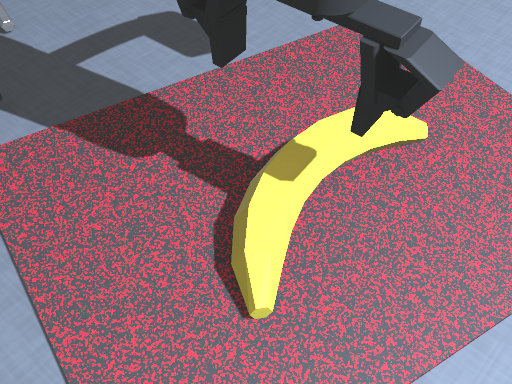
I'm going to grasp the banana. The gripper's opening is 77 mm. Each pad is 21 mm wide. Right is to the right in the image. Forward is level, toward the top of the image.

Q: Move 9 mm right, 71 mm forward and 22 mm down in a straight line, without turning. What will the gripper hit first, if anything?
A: Nothing
